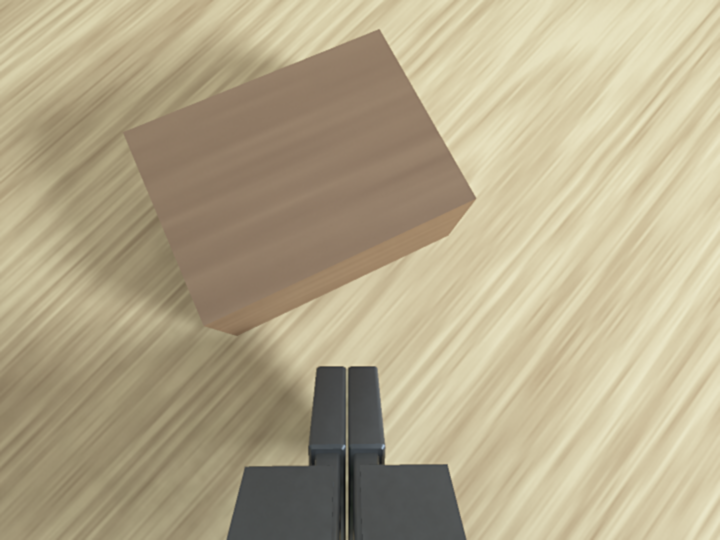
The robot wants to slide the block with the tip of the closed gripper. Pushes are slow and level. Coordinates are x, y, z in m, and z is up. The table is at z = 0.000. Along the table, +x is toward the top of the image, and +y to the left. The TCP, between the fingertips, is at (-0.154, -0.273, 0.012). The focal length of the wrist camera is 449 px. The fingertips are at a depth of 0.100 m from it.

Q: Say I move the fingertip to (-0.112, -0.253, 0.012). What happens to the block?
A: It slides, and turns clockwise by about 30° (seen from above).

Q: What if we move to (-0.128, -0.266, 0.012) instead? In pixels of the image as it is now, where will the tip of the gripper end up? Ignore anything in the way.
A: (321, 297)
